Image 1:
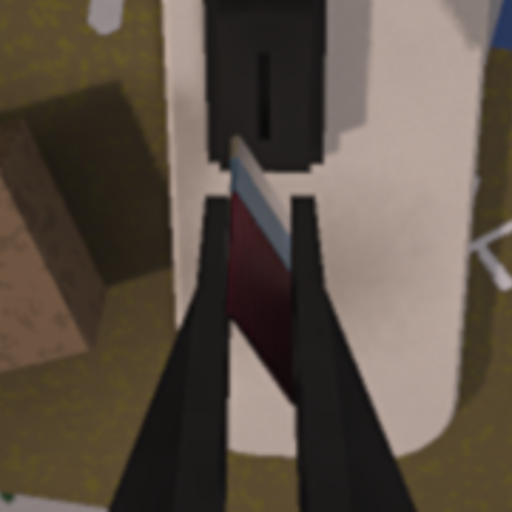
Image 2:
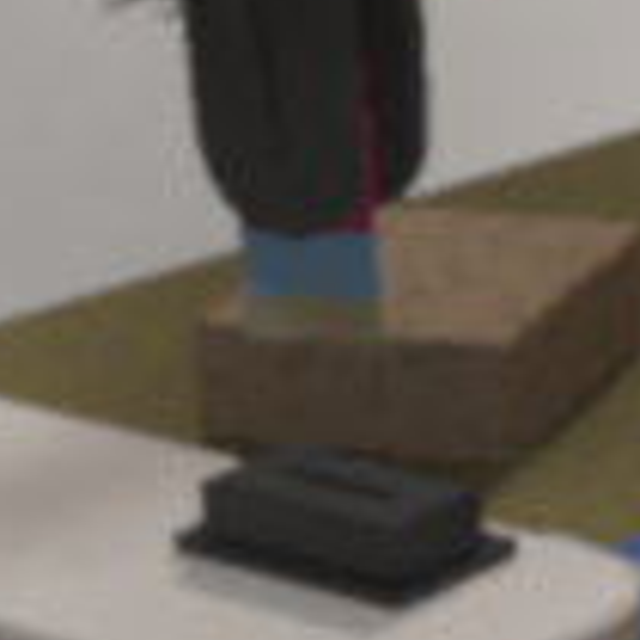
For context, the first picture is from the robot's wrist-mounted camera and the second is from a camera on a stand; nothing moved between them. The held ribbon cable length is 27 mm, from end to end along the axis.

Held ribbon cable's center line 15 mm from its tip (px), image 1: [261, 267]
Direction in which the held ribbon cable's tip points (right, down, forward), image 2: [0.06, 0.96, 0.28]
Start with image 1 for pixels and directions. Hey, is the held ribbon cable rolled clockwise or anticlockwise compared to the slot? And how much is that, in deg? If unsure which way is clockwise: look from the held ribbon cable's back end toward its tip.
29° anticlockwise
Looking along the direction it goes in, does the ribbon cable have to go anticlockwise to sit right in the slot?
No
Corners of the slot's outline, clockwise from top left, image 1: [259, 54], [269, 54], [269, 140], [259, 140]
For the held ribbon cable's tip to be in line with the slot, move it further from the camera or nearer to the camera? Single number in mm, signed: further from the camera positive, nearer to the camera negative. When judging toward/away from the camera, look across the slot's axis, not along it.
-2
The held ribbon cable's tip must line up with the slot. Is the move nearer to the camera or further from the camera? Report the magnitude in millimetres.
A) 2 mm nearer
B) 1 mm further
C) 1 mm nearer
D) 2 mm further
A
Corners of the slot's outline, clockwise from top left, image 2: [282, 472], [292, 468], [397, 494], [387, 499]
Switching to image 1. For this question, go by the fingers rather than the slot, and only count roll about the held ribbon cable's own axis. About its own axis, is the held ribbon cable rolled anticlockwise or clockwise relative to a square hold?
Anticlockwise
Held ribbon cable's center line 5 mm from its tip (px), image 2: [311, 284]
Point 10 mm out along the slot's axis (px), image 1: [263, 145]
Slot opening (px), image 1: [264, 98]
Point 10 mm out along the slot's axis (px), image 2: [331, 377]
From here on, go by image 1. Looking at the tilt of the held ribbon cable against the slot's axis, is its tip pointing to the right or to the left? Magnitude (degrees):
1° left
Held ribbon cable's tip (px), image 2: [314, 337]
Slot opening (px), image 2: [339, 483]
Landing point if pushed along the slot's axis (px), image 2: [325, 478]
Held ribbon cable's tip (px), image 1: [261, 177]
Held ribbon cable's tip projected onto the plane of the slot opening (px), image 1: [263, 111]
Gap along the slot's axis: 13 mm
